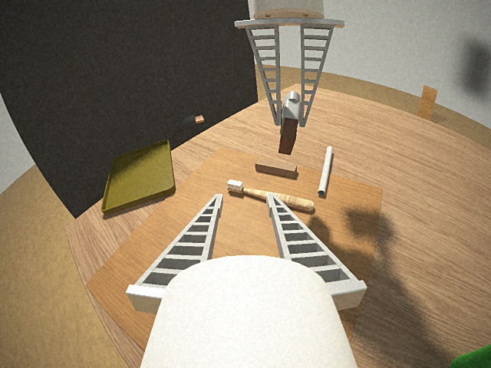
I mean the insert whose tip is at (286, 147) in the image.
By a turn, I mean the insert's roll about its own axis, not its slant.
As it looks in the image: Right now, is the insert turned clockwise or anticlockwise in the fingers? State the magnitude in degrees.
clockwise, 11°
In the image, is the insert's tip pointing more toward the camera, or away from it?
toward
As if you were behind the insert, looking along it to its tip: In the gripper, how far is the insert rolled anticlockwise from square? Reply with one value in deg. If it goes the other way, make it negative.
+11
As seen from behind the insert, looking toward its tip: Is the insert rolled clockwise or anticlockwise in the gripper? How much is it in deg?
anticlockwise, 11°
